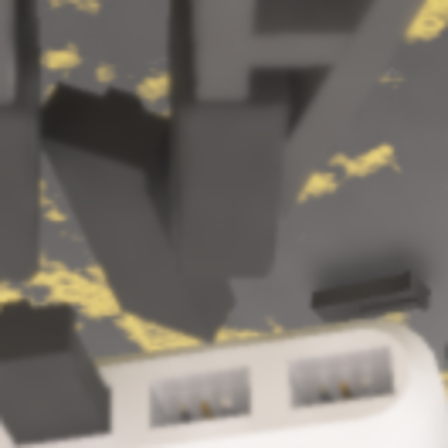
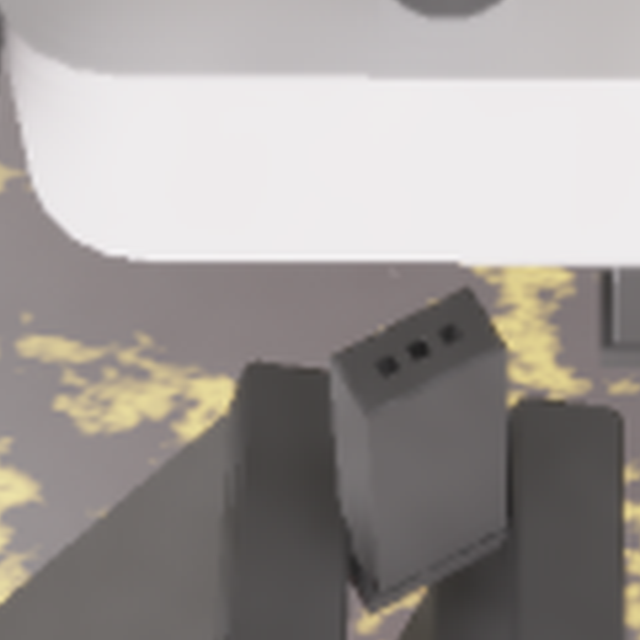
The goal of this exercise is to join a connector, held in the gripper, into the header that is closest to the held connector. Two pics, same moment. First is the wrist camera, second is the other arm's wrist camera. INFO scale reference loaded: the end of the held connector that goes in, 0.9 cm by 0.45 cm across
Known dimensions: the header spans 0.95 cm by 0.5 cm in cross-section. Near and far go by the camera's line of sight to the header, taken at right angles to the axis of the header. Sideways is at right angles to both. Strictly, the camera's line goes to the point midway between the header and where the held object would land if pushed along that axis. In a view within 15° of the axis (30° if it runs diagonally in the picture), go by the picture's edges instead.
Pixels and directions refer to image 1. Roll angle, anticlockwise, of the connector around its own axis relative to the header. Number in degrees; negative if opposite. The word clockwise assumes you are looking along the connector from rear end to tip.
-31
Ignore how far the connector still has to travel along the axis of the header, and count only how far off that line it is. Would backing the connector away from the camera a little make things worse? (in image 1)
No
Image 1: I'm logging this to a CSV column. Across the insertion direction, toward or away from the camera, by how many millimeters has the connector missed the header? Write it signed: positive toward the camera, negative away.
1
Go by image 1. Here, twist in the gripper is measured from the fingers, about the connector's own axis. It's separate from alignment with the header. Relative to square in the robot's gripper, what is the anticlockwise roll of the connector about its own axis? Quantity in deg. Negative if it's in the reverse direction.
-31
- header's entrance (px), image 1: x=199, y=397
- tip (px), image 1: x=179, y=309
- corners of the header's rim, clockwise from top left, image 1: x=148, y=380, x=249, y=366, x=251, y=414, x=150, y=429
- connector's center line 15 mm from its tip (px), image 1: x=136, y=210
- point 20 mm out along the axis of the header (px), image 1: x=145, y=290
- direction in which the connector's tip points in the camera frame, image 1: [0.23, 0.58, 0.78]
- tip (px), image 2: x=418, y=349
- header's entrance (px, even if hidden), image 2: x=454, y=172
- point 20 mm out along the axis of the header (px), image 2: x=459, y=361
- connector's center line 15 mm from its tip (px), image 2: x=422, y=464
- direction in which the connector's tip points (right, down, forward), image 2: [0.01, -0.55, -0.83]
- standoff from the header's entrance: 17 mm
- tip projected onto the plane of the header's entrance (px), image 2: x=411, y=184
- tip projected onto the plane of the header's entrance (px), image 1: x=224, y=401
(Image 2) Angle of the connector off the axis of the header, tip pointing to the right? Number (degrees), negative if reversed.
0
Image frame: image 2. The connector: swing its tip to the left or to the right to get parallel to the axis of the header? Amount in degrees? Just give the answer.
0 degrees
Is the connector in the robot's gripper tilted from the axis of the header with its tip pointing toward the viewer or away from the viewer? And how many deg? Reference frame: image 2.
2 degrees toward
